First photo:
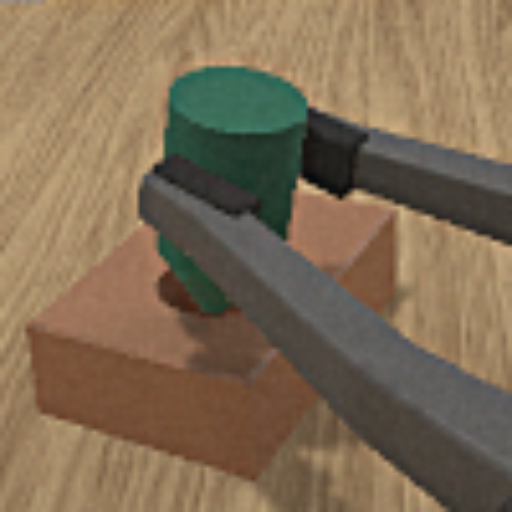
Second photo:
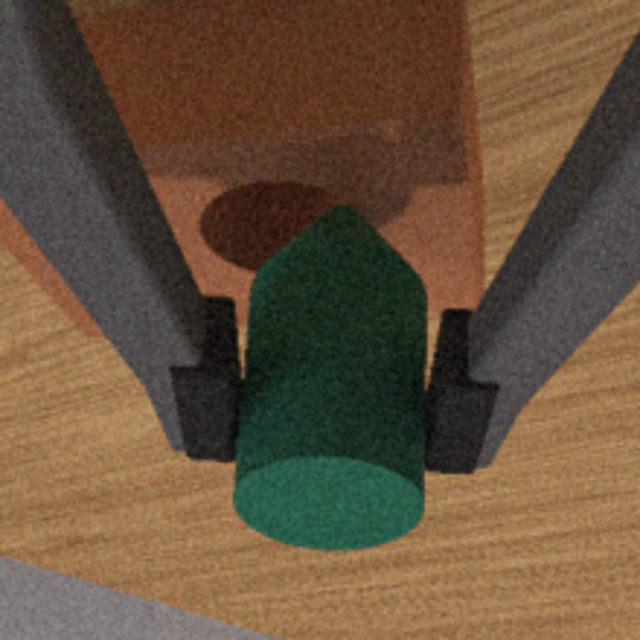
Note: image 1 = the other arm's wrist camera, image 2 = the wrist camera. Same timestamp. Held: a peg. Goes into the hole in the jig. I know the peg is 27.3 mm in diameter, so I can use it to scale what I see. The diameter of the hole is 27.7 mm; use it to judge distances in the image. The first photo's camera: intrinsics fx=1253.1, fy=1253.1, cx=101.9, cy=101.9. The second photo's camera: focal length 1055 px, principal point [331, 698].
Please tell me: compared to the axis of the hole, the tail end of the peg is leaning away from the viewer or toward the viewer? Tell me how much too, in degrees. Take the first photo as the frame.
toward, 7 deg

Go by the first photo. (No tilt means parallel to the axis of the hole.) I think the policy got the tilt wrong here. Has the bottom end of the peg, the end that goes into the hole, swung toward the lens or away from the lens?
away

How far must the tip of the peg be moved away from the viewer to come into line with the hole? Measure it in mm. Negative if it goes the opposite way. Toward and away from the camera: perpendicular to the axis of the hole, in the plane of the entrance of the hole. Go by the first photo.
12

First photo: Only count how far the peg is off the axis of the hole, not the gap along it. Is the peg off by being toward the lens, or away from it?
Toward the lens, 12 mm.

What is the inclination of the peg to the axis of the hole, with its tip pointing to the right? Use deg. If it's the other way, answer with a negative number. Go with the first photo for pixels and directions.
-9

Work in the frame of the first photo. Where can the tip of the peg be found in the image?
[213, 307]

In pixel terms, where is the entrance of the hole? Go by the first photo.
[217, 283]

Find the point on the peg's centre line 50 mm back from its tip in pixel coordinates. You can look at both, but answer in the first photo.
[237, 104]

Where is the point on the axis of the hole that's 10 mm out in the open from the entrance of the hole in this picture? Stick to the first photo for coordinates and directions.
[214, 244]

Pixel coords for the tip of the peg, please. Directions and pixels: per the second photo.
[342, 217]

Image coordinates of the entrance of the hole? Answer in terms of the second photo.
[283, 232]

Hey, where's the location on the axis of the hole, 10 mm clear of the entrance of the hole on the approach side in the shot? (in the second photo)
[281, 290]

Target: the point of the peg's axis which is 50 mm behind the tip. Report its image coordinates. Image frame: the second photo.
[329, 498]

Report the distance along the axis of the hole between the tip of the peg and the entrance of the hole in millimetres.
1 mm

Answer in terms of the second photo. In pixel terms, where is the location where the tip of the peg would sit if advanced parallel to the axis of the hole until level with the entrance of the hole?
[343, 210]

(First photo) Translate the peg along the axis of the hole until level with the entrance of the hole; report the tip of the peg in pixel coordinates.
[213, 311]

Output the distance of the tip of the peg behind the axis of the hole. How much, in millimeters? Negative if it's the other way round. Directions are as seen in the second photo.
-7

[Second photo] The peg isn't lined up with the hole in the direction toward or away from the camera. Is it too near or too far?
Too near
